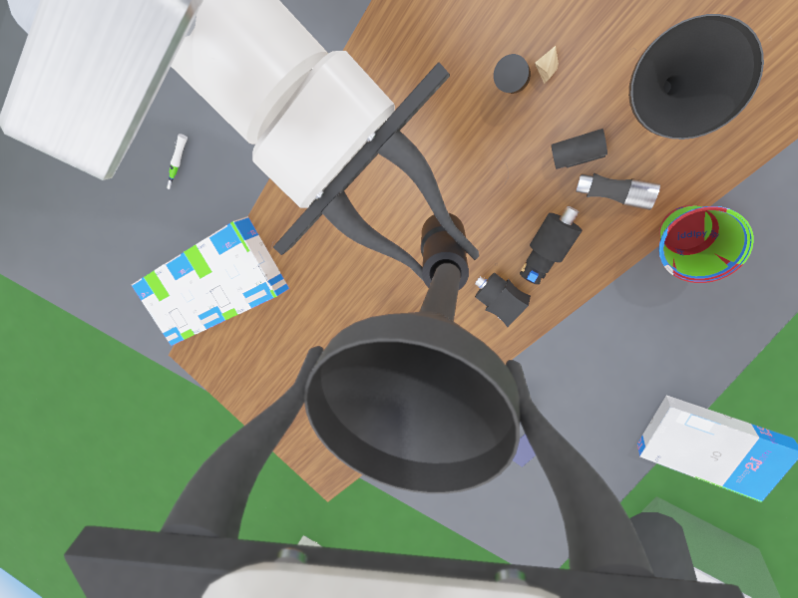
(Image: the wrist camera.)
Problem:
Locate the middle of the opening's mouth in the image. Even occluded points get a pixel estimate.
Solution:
x=445, y=273
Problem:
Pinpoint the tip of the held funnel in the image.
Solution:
x=447, y=274
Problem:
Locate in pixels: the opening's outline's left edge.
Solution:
x=429, y=274
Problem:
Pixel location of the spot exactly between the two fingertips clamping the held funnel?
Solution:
x=414, y=357
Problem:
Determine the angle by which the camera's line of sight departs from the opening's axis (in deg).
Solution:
25
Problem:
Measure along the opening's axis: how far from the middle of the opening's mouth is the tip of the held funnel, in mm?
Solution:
13 mm
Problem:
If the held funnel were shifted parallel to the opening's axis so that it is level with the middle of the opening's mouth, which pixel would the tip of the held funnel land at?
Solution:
x=446, y=262
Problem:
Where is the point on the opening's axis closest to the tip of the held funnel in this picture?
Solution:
x=446, y=286
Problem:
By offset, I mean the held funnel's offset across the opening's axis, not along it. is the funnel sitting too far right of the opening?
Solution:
yes
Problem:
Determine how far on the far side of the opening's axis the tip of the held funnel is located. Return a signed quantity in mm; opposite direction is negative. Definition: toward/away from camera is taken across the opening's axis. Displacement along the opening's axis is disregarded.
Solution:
-5
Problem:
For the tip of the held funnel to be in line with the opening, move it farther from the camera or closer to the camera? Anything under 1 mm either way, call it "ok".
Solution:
Farther
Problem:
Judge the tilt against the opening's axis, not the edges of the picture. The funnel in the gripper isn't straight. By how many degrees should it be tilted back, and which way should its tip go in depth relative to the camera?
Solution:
4°, tip away from the camera
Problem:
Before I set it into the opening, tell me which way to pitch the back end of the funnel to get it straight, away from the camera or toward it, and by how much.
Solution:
Toward the camera by 4°
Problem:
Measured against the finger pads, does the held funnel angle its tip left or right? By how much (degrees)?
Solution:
9° right
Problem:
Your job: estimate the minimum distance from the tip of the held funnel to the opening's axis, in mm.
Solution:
5
